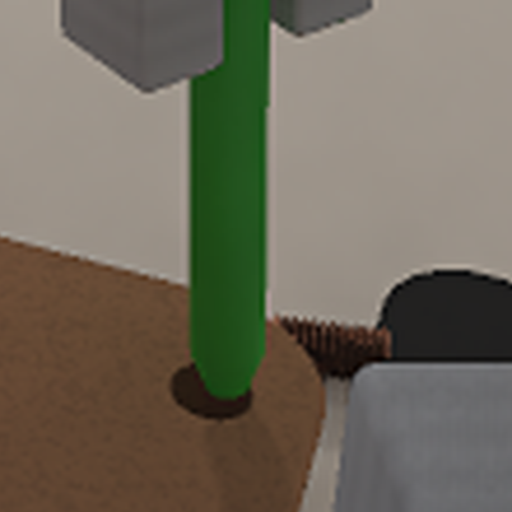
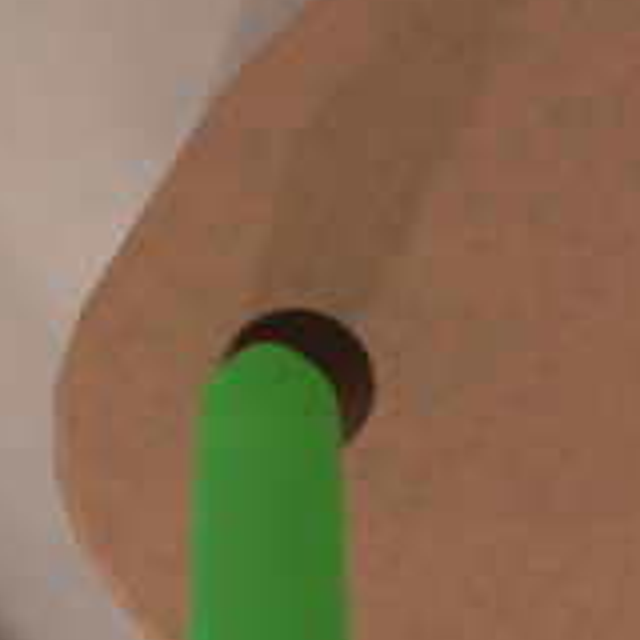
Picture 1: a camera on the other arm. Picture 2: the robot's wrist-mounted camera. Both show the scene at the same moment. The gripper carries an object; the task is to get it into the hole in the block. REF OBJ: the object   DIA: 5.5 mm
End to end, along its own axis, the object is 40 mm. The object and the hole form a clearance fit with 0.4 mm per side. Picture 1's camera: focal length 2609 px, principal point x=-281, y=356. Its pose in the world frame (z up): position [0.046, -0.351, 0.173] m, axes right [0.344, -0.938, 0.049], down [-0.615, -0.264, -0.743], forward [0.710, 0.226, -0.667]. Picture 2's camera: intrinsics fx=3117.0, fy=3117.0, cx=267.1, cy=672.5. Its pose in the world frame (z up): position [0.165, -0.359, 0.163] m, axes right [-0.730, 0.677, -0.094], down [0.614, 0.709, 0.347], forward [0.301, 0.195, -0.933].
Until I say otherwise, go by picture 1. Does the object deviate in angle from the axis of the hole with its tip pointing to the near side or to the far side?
near side

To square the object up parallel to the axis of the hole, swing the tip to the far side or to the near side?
far side

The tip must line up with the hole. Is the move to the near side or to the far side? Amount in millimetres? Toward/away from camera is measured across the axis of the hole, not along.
near side, 0.5 mm

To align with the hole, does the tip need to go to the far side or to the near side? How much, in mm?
near side, 0.5 mm

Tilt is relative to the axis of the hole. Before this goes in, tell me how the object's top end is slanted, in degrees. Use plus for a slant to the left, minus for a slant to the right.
+10.6°

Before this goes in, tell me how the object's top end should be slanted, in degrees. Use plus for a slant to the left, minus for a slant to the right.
-10.6°

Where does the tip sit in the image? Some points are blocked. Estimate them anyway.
x=227, y=385

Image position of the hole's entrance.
x=211, y=391

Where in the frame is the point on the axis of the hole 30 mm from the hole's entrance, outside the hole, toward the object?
x=289, y=62

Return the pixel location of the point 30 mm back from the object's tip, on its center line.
x=228, y=31

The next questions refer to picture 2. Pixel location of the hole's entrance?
x=296, y=385

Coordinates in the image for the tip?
x=267, y=379

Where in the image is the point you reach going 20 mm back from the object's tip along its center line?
x=267, y=626

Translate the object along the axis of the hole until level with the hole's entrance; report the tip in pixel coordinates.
x=268, y=376

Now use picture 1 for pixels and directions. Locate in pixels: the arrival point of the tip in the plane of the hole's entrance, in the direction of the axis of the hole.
x=226, y=389

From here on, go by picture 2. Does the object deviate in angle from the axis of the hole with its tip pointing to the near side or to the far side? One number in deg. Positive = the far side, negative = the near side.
-7.7

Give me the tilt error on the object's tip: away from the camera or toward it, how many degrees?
Toward the camera, 7.7°
